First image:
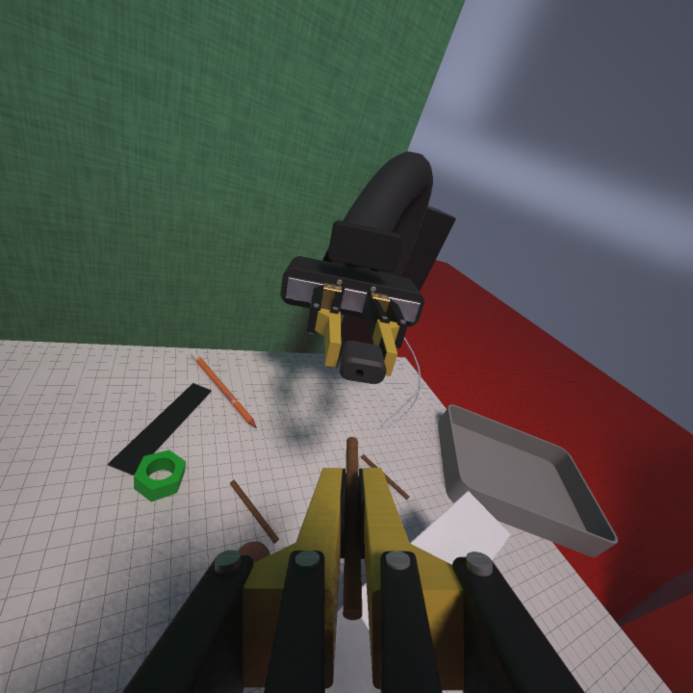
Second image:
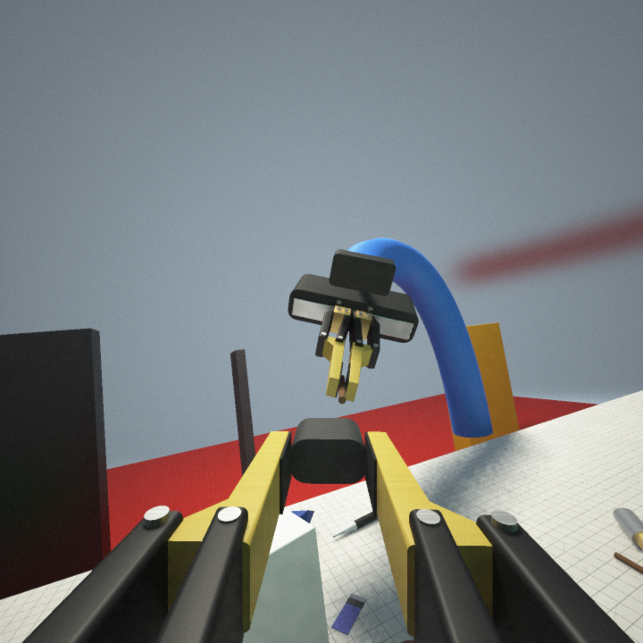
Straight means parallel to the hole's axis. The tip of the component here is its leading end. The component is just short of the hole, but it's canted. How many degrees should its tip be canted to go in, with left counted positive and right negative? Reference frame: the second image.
-3°

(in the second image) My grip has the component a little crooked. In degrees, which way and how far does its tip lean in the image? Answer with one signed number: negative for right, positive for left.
3°

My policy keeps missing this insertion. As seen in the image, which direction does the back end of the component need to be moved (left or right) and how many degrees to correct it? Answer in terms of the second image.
Left, 3 degrees

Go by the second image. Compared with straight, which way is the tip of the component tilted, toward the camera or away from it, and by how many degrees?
Away from the camera, 2°

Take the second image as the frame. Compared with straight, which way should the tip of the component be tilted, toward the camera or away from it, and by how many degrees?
Toward the camera, 2°

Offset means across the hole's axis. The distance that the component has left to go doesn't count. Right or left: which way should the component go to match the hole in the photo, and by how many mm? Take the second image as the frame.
Left, 6.7 mm
